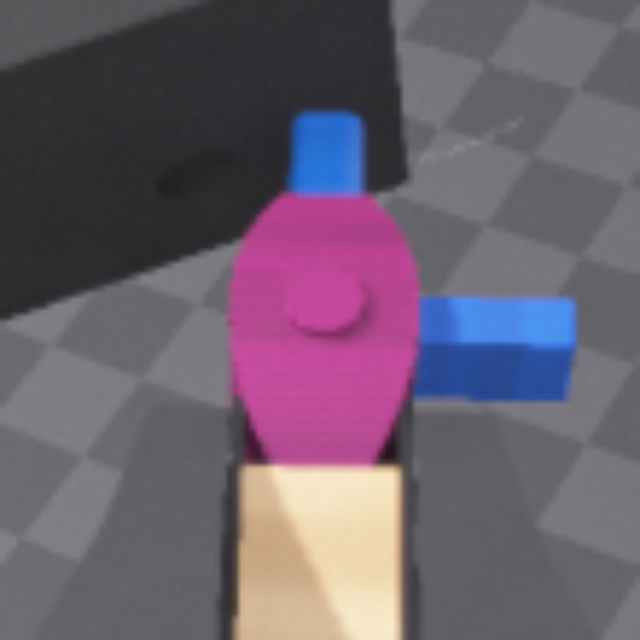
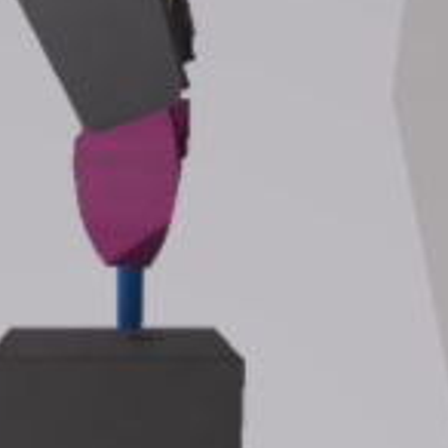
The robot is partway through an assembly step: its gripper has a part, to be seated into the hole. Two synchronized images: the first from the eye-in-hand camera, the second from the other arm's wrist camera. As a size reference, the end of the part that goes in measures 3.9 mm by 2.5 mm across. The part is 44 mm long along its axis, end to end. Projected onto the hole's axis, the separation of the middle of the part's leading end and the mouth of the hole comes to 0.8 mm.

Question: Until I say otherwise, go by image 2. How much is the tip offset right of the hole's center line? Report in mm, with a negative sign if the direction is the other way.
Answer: -1.5

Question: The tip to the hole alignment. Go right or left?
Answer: Right

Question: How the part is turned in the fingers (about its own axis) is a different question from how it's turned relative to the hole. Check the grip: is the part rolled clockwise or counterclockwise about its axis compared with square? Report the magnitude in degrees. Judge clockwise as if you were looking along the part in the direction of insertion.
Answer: 0°

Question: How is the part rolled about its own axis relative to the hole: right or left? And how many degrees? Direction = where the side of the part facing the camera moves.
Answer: Left, 6°

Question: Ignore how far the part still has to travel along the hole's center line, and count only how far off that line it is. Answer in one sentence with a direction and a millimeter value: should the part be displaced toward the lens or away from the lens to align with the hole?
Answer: It should be displaced 7.3 mm toward the lens.

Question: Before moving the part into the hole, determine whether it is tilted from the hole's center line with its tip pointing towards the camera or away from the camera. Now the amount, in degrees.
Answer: Away, 20°

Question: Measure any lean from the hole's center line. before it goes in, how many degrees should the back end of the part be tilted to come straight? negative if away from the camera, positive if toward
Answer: -20°

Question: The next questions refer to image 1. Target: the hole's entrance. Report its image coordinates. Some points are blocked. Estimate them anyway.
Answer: (198, 174)

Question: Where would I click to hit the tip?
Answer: (327, 126)

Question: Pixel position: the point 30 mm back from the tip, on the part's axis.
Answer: (317, 614)

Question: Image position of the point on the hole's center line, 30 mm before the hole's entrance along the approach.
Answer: (390, 627)

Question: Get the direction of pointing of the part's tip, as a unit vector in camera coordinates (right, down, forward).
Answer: [0.02, -0.84, 0.55]

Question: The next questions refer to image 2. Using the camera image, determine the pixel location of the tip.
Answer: (130, 321)

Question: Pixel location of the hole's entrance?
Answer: (146, 337)

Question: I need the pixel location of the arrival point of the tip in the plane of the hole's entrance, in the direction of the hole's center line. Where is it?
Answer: (130, 330)

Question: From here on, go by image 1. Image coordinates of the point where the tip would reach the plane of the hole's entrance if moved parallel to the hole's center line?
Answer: (322, 116)
